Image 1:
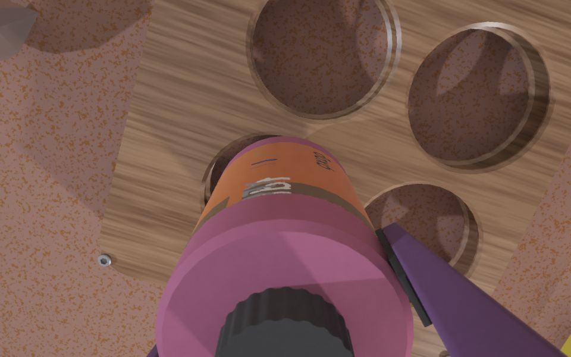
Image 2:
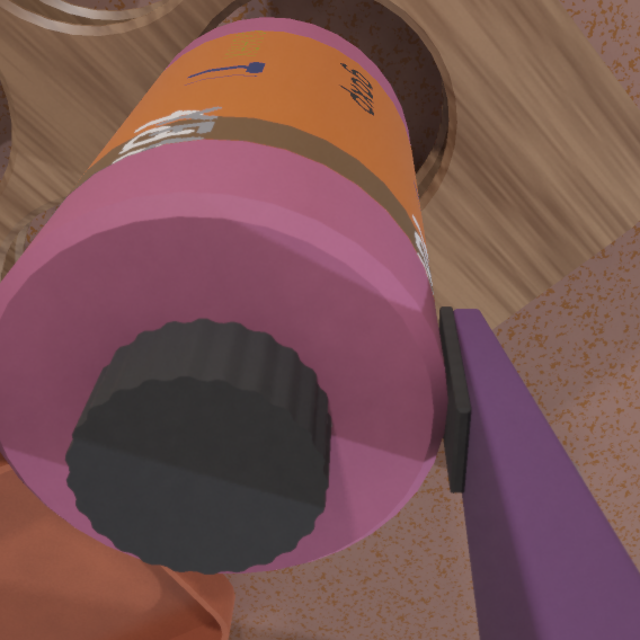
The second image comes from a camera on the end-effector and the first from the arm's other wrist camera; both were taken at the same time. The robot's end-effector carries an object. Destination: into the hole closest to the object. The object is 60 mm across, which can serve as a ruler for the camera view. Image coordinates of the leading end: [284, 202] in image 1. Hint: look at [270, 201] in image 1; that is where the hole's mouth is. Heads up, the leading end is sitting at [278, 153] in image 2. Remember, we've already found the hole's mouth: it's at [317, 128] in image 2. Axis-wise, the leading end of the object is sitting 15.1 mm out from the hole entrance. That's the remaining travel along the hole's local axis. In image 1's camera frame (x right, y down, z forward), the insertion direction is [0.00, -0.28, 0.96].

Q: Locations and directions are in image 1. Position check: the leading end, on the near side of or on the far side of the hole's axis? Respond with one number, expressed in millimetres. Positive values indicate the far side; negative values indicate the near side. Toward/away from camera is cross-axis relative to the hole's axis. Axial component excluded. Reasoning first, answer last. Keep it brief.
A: Image 1: leading end at [284, 202], hole at [270, 201]
Image 2: leading end at [278, 153], hole at [317, 128]
Let g be the gap along the axis, d the offset away from image 1's camera, and s the offset to the right in image 1
s ≈ 6.4 mm
In image 1 it looks -0.2 mm out along the axis: 0.33 g + 0.94 d - 0.04 s = -0.2
In image 2 it looks 7.1 mm out along the axis: 0.31 g - 0.88 d - 0.35 s = 7.1
Solving: g = 15.2 mm, d = -5.3 mm
Final answer: -5.3
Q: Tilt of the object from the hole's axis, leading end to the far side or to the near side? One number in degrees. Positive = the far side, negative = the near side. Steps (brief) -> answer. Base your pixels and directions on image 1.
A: If it were straight, the object would be seen about 19° from end-on
It's seen about 19° from end-on
Its rear end leans 19 - 19 = 0°
Final answer: 0
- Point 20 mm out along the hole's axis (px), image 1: [269, 216]
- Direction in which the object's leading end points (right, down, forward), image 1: [0.00, -0.28, 0.96]
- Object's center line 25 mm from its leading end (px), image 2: [268, 196]
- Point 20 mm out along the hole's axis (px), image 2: [312, 156]
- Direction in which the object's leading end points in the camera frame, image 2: [-0.02, -0.53, 0.85]
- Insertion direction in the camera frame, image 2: [-0.01, -0.53, 0.85]
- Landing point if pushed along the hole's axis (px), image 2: [283, 132]
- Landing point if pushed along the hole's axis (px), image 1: [284, 191]
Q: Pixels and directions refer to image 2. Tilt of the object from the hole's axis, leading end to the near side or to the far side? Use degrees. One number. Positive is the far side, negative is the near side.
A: 0
